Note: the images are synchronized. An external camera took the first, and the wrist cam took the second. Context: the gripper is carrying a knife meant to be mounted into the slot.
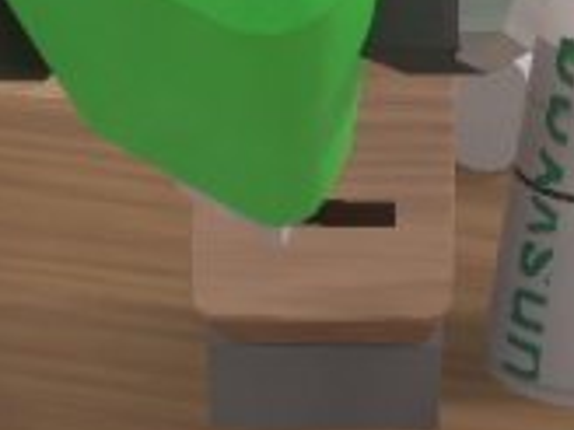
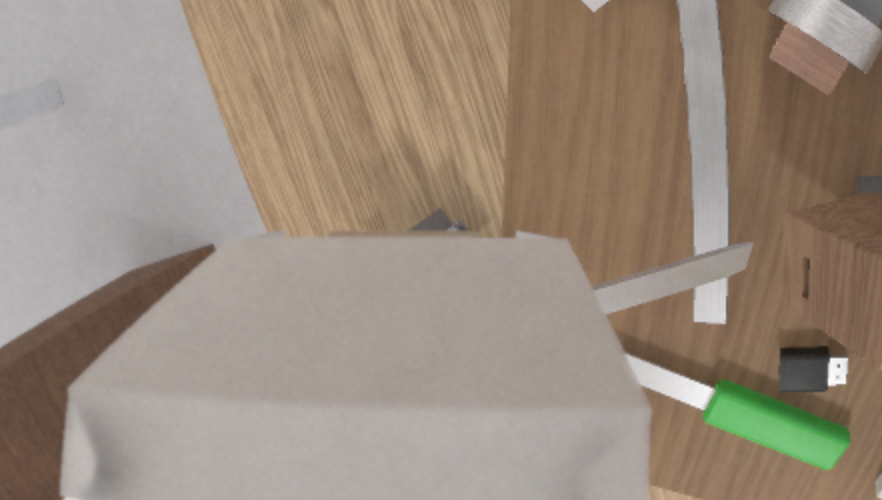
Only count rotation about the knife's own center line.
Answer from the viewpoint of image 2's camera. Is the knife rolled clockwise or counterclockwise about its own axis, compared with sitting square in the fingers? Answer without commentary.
clockwise
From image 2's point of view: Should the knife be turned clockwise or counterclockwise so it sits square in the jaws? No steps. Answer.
counterclockwise
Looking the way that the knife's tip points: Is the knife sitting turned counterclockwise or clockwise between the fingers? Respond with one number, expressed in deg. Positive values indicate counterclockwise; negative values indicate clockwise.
-27
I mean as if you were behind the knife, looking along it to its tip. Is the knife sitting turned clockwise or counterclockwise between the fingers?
clockwise
